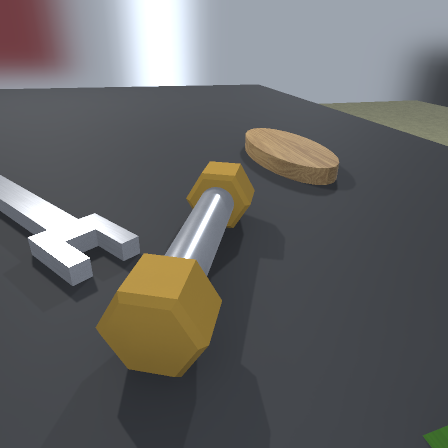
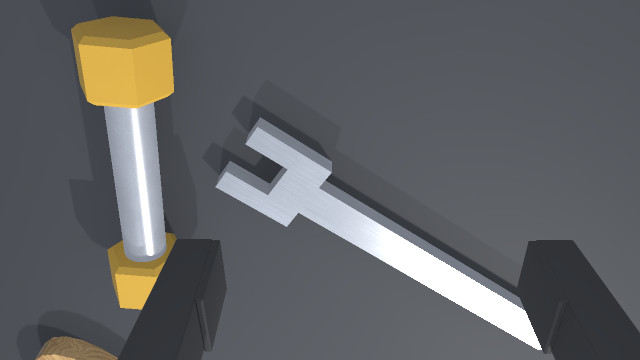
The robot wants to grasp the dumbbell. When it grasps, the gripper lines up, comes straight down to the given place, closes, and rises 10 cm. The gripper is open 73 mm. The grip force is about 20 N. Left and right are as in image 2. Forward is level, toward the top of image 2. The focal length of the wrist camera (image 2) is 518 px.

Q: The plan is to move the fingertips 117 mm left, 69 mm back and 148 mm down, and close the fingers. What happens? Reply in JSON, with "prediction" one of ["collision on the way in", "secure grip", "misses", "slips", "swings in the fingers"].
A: {"prediction": "secure grip"}
